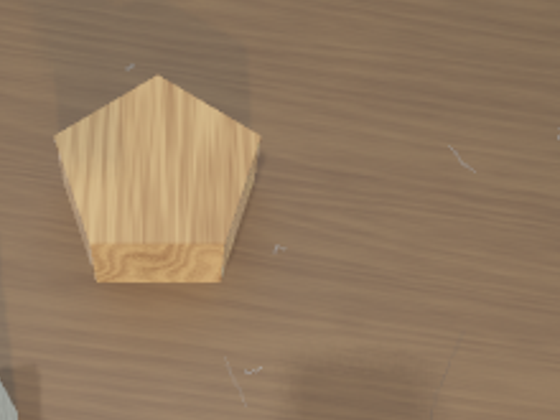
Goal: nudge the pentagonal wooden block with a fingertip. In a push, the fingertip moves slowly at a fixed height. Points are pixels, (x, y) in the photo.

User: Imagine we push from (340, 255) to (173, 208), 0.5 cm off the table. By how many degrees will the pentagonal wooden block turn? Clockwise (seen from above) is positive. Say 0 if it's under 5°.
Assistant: 0

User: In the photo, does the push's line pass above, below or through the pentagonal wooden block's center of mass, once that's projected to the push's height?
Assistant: Through it

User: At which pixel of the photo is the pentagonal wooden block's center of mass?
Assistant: (158, 187)

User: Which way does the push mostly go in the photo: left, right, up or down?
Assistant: left
